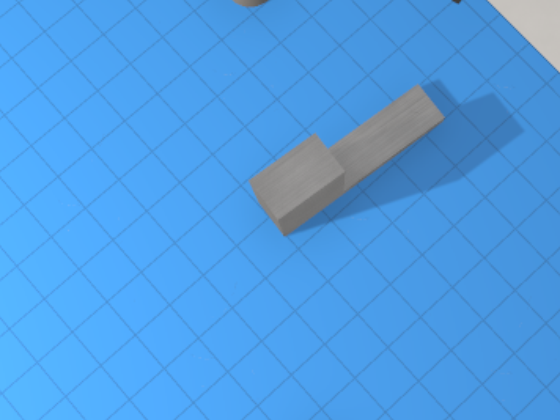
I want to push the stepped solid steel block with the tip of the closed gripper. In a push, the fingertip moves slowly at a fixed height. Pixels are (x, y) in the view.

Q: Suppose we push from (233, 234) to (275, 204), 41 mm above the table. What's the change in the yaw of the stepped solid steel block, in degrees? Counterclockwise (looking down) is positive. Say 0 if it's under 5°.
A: 0
